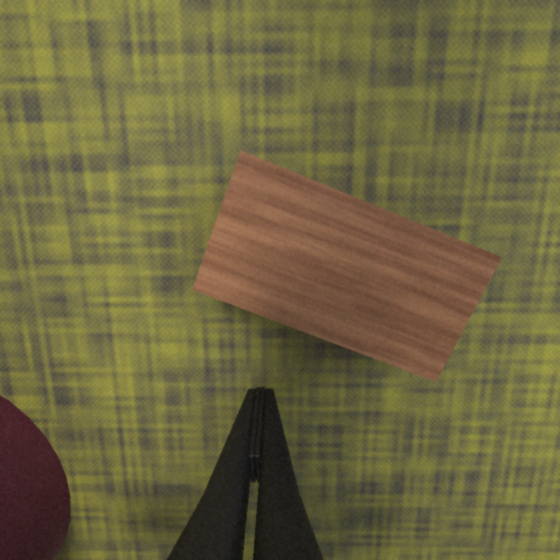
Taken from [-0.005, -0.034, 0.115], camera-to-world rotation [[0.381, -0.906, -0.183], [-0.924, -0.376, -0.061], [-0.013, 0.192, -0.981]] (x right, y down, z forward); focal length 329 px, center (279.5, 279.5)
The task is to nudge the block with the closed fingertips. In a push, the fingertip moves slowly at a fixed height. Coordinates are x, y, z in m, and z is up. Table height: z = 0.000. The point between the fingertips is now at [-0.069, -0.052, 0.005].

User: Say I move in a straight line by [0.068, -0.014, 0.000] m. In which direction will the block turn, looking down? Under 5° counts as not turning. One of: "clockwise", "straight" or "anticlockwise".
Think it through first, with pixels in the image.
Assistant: The push goes from [261, 398] to [377, 240].
In the image, it goes mostly up.
The center of mass is at [335, 265]. Projected to the push's height, it's at [331, 260].
The push's line passes right of the center of mass.
Pushing up, right of the center of mass, turns it counterclockwise.
Answer: anticlockwise
